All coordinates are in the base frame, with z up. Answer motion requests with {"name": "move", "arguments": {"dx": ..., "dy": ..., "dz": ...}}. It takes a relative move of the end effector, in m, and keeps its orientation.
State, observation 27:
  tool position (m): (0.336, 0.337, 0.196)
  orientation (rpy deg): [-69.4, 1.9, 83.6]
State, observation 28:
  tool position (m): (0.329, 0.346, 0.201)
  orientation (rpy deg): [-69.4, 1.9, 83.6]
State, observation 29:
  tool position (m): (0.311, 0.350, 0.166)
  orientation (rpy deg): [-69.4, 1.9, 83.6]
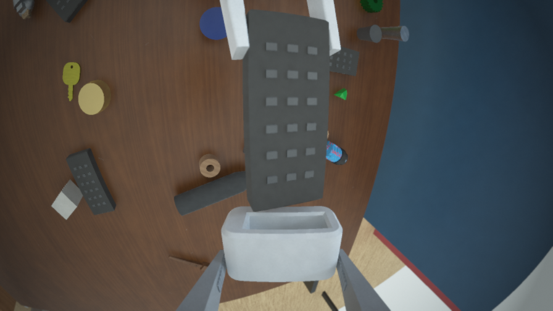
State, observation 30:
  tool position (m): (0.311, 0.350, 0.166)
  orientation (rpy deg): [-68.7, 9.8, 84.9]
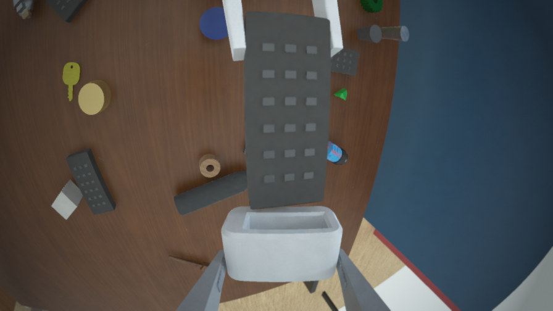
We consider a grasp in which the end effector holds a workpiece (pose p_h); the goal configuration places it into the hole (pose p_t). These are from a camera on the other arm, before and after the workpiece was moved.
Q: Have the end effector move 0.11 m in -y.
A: {"name": "move", "arguments": {"dx": 0.000, "dy": -0.110, "dz": 0.000}}
